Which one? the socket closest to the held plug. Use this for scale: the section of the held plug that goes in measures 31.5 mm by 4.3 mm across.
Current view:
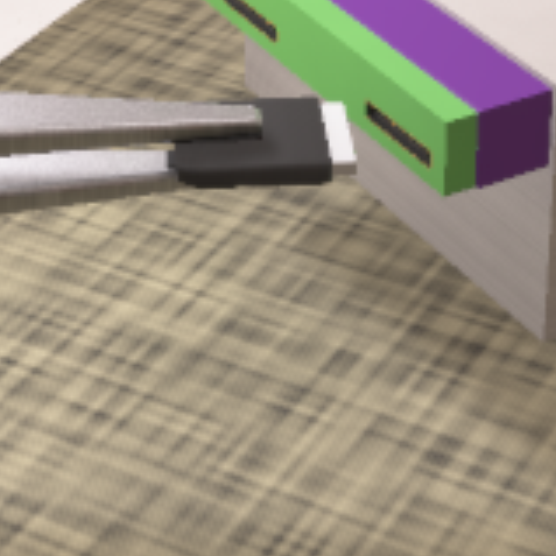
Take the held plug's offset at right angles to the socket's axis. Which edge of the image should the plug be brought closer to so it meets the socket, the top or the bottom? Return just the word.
bottom
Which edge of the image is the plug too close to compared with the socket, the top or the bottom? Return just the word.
top
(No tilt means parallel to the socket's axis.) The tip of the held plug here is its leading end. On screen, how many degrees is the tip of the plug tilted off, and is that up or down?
15°, down
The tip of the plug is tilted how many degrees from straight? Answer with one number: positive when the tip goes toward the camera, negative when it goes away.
+21°
